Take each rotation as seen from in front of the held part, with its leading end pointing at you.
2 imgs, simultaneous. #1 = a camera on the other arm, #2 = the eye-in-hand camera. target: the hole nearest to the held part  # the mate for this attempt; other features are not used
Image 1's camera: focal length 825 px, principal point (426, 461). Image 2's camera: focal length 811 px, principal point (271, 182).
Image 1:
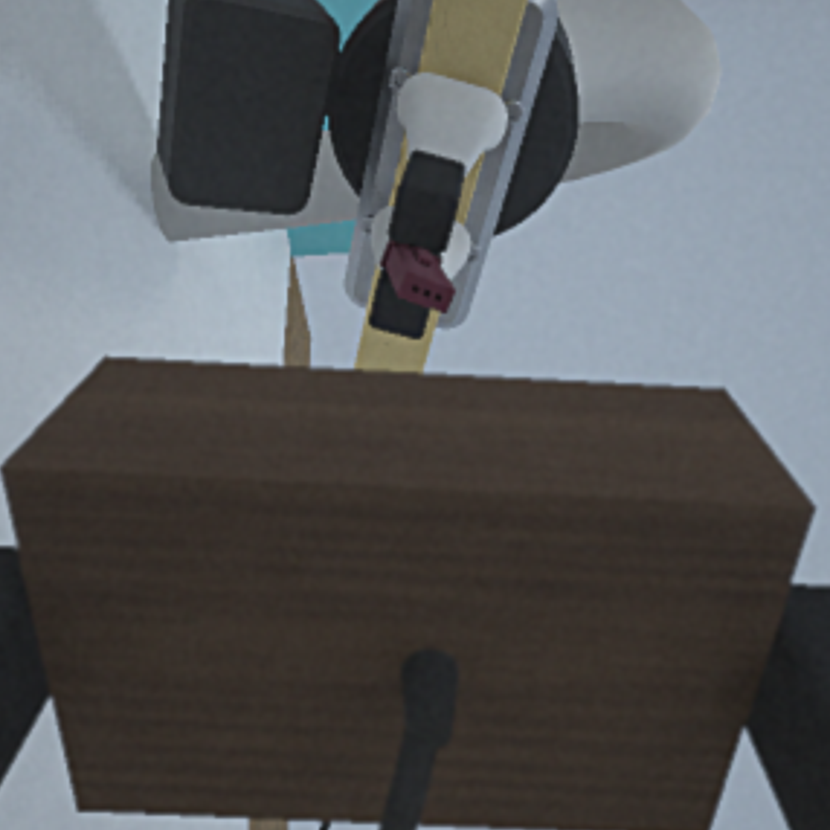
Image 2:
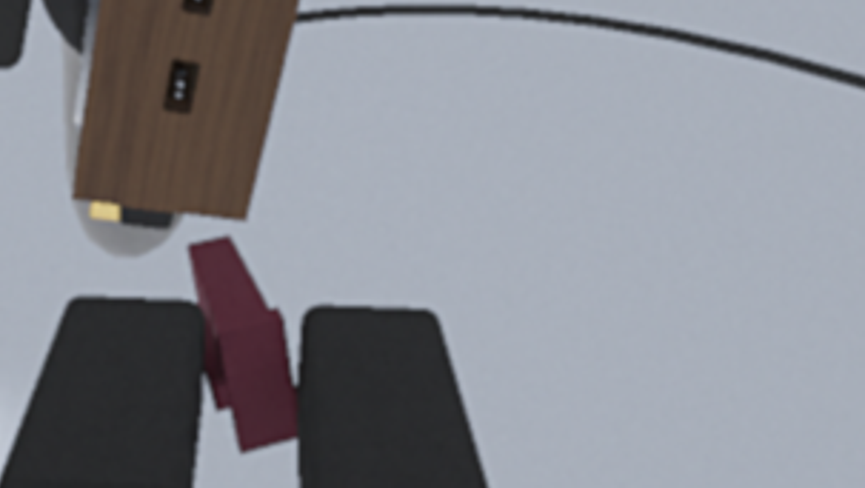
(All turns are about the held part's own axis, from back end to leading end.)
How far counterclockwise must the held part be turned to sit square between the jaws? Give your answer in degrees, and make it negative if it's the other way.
11

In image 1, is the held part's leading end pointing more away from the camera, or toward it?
toward
